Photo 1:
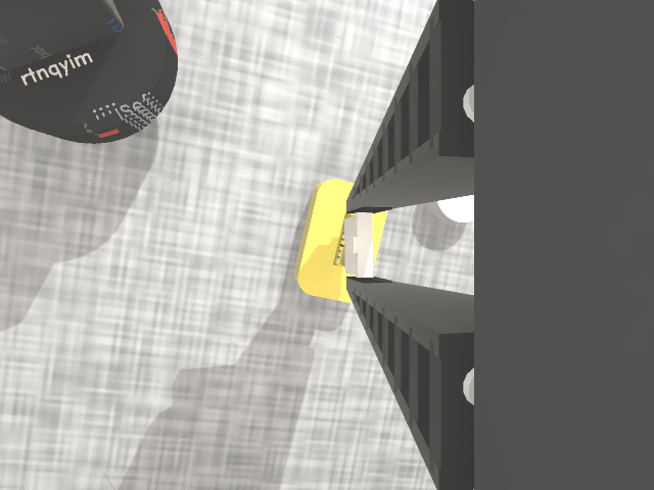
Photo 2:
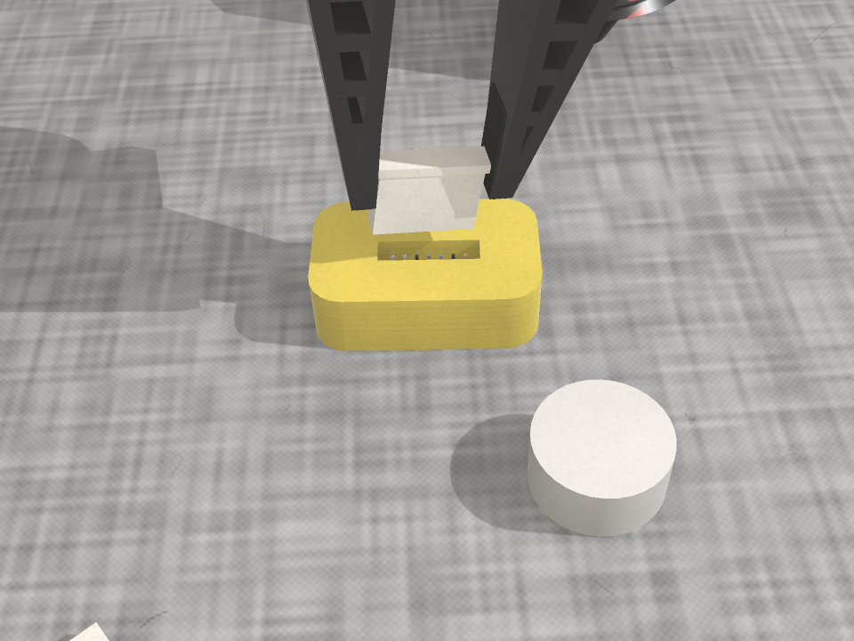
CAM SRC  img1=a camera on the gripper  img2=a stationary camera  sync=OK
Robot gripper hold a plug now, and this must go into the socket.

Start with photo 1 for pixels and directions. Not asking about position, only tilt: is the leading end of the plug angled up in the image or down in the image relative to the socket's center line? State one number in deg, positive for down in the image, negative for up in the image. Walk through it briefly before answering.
Leading end at (350, 246)
10 mm back along its center line: (358, 245)
If it were straight, that would be at (357, 249)
The difference has a component of 4.1 px up in the image
At about 2.79 px/mm, that's 4.1 / 2.79 = 1.5 mm
Its rear end leans asin(1.5 / 10) = 9° that way, so its leading end points down in the image
=> +9
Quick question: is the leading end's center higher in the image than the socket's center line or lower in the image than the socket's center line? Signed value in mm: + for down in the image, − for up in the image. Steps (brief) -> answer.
Leading end at (350, 246), socket at (345, 240)
Gap along the axis ≈ 7.9 mm
Pushed straight in, it lands at (346, 244)
Its miss has a component of 3.7 px down in the image
Scale that way ≈ 2.5 px/mm
Offset = 3.7 / 2.5 = 1.5 mm
=> +1.5
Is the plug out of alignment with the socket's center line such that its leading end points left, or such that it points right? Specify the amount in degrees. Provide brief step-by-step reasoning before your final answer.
Leading end at (350, 246)
10 mm back along its center line: (358, 245)
If it were straight, that would be at (357, 249)
The difference has a component of 1.4 px right
At about 2.73 px/mm, that's 1.4 / 2.73 = 0.5 mm
Its rear end leans asin(0.5 / 10) = 3° that way, so its leading end points left
=> 3 degrees left
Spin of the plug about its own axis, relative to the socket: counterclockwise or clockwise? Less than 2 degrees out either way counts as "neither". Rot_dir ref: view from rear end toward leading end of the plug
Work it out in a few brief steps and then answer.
Across its leading end, its midline runs from (350, 219) to (351, 273)
Matched to the socket, that would run from (356, 220) to (345, 273)
So it's rolled about 12° counterclockwise
=> Counterclockwise
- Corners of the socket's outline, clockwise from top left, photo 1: (345, 213), (358, 216), (346, 267), (332, 264)
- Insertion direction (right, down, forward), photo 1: [-0.18, -0.11, 0.98]
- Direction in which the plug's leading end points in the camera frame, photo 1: [-0.22, 0.04, 0.97]
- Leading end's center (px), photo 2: (420, 223)
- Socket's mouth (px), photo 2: (428, 250)
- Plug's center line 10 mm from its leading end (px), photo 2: (426, 186)
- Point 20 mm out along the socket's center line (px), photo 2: (425, 175)
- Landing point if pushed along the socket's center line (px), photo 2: (421, 252)
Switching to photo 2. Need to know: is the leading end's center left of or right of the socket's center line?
Left
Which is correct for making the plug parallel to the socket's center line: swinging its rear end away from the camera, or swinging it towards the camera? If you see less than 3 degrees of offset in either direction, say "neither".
neither
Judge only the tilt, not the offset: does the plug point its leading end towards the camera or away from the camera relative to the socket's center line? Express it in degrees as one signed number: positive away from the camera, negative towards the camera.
+1
